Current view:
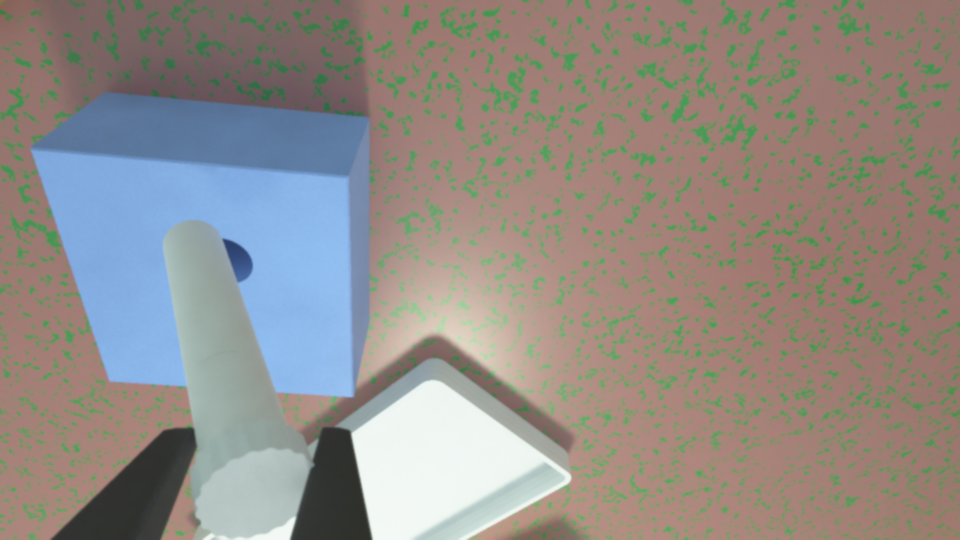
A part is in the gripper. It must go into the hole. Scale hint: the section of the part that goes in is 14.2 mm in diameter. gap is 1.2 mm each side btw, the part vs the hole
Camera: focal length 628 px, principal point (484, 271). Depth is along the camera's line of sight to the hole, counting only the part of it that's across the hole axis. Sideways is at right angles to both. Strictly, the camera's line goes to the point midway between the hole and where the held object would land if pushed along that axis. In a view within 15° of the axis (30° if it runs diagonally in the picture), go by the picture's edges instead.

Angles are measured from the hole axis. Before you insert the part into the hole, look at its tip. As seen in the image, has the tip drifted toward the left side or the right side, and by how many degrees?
The left side, 18.3 degrees
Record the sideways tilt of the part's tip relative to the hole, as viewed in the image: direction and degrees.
Left, 18.3°
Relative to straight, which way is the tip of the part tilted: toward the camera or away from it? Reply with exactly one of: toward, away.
away
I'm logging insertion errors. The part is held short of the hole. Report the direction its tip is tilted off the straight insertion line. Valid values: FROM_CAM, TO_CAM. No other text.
FROM_CAM
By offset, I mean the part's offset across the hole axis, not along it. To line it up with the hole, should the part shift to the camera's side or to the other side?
the other side
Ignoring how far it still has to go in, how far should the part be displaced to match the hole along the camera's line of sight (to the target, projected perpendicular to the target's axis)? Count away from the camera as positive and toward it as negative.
+13.5 mm
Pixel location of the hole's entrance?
(224, 261)
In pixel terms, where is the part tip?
(192, 243)
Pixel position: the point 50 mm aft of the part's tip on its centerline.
(220, 347)
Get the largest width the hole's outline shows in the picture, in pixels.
59 px
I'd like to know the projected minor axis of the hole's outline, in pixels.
43 px
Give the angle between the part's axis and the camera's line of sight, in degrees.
25.3 degrees
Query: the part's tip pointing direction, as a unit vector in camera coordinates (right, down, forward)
[-0.46, -0.45, 0.76]
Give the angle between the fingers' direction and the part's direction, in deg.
27.5 degrees
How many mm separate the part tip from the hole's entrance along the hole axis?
15.4 mm
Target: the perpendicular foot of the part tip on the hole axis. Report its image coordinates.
(206, 293)
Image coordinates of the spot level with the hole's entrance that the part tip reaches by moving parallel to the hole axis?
(212, 213)
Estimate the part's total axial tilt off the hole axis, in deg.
27.5 degrees
